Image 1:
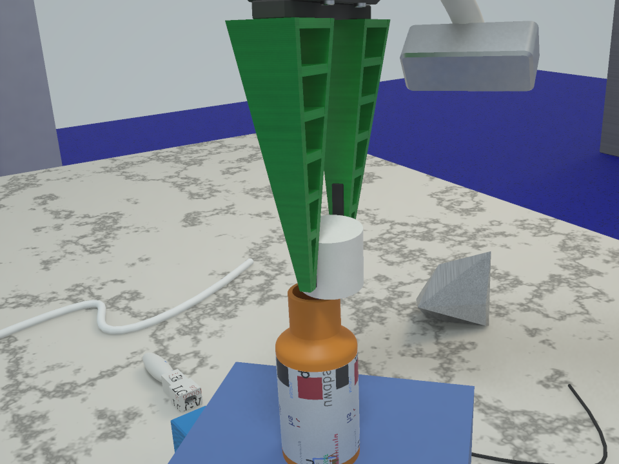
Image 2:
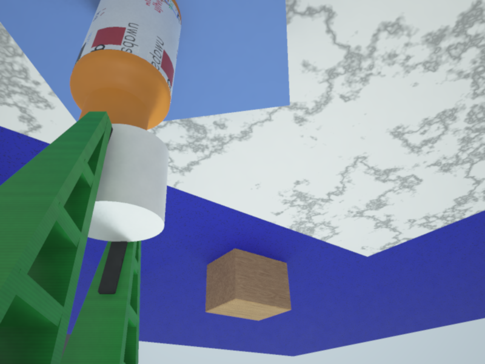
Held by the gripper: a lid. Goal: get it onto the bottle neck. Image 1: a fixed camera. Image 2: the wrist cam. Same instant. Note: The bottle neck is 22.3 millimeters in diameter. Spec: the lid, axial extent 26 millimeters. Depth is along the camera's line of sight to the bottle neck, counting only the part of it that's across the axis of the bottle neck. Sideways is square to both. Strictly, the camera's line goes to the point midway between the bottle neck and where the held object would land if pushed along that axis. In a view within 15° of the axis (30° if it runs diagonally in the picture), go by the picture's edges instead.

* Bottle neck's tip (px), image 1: x=313, y=290
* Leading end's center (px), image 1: x=331, y=283
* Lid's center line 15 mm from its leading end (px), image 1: x=330, y=251
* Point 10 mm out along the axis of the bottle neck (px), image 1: x=312, y=268
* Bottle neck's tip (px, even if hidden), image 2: x=108, y=149
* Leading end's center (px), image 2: x=125, y=151
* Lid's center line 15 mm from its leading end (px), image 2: x=119, y=191
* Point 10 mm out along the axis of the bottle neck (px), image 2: x=101, y=173
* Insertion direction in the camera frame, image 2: [-0.02, -0.83, 0.56]
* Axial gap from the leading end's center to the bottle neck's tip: 3 mm
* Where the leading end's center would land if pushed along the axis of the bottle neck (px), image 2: x=127, y=144
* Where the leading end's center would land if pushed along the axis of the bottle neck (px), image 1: x=331, y=290
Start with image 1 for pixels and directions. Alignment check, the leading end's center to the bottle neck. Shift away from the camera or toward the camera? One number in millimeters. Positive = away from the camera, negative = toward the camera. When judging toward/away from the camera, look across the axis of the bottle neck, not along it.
0
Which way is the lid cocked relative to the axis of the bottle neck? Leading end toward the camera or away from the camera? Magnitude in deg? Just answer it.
4 degrees away
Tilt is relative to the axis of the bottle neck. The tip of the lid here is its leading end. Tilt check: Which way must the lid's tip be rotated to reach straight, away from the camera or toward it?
The tip must be rotated 4° toward the camera.
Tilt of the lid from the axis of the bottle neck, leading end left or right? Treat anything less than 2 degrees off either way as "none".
none
